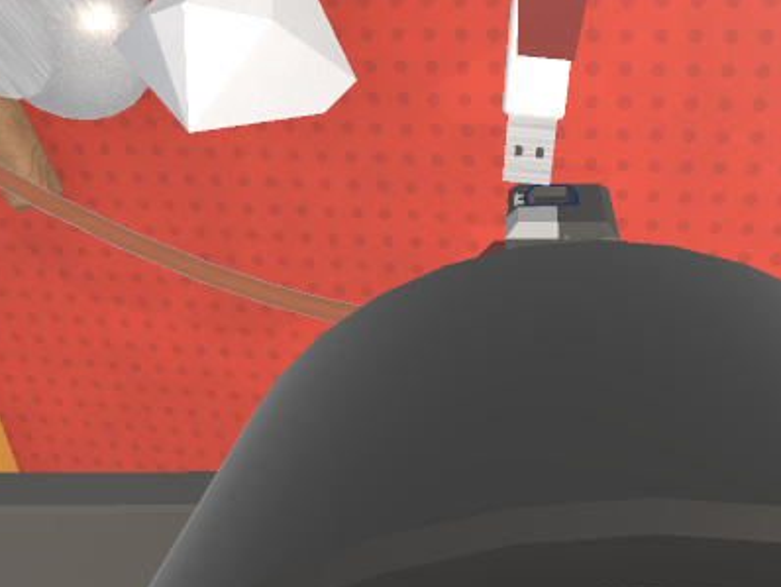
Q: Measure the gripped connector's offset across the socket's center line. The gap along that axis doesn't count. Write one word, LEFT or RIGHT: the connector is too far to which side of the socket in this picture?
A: LEFT

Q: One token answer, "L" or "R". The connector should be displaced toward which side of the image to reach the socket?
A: R

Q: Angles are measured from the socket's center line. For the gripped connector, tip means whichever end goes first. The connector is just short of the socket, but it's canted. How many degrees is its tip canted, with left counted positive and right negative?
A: +6°

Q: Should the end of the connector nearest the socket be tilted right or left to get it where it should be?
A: right

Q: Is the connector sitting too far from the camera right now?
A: No

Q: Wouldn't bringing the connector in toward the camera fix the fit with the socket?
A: No
